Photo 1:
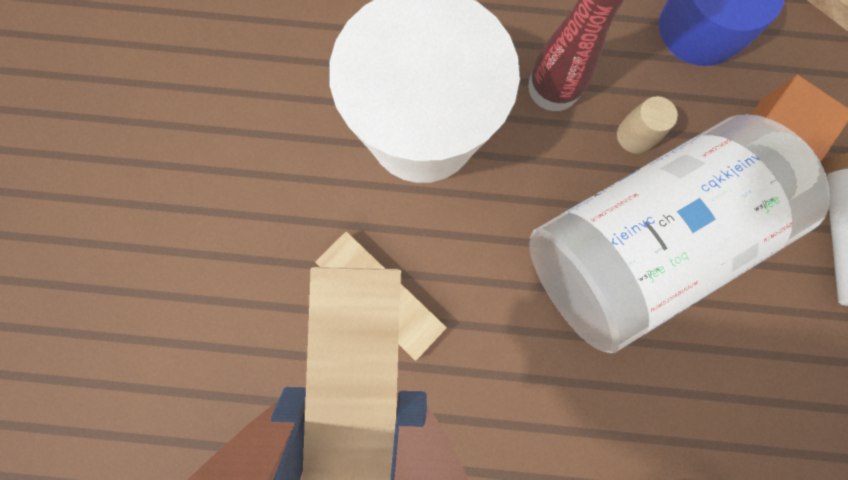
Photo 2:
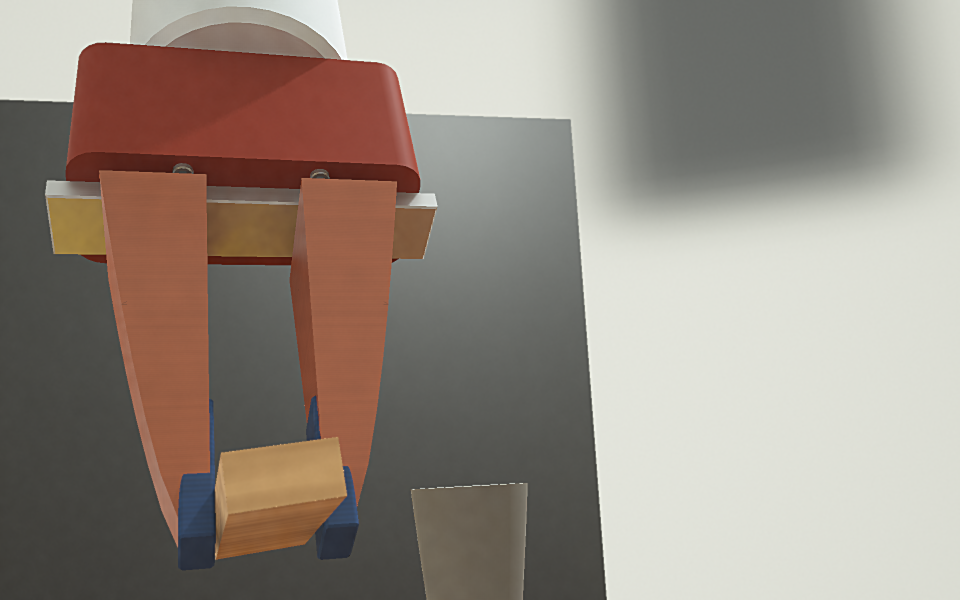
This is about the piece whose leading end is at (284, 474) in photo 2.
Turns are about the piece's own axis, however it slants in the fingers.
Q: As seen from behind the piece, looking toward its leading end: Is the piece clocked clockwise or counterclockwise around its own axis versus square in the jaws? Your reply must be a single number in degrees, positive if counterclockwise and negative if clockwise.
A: -6
